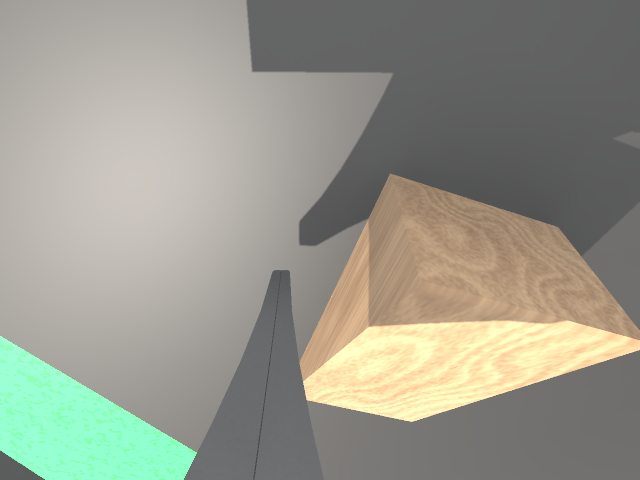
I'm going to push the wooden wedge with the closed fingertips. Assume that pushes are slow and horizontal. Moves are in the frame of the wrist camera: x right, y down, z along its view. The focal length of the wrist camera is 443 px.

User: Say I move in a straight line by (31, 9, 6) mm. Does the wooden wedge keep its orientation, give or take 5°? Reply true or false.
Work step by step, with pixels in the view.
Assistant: The push goes from (282, 279) to (389, 307).
In the view, it goes mostly right.
The center of mass is at (430, 323). Projected to the push's height, it's at (429, 319).
The push's line passes through the center of mass.
Pushing right, through the center of mass, slides it with almost no turn.
Answer: true

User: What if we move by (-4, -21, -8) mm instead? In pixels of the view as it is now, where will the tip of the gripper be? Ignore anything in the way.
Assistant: (264, 200)

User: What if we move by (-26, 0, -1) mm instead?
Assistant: (188, 280)

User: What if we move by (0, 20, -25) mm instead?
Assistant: (272, 378)
